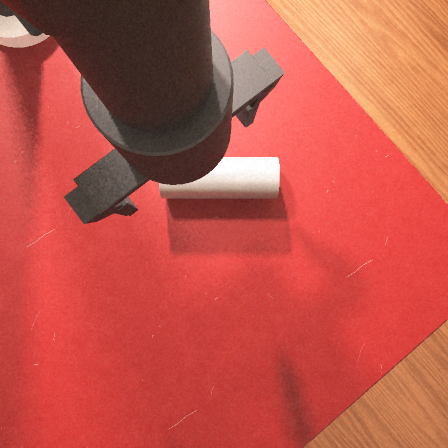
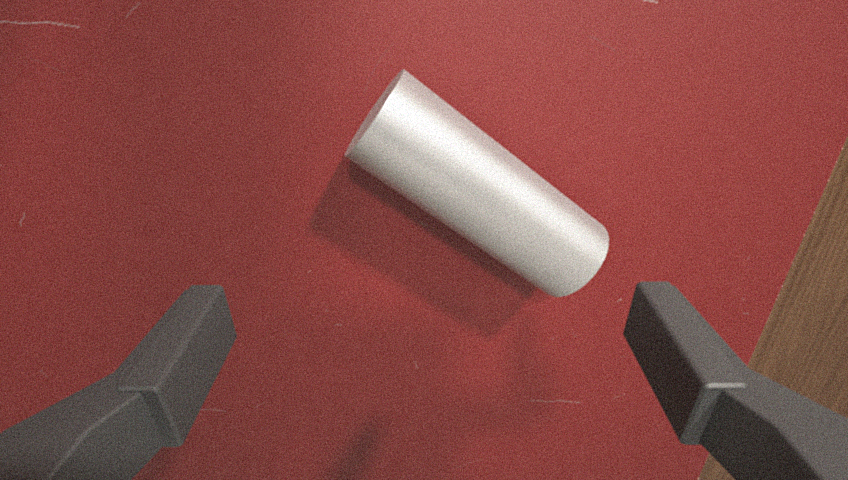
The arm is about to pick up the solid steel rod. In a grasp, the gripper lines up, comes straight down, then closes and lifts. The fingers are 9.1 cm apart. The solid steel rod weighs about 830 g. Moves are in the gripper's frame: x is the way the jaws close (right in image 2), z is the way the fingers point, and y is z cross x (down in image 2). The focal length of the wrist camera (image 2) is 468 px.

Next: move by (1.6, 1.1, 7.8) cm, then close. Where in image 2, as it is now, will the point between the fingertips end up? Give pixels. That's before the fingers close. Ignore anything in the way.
(470, 200)

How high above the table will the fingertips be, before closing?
2.2 cm

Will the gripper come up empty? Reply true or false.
true
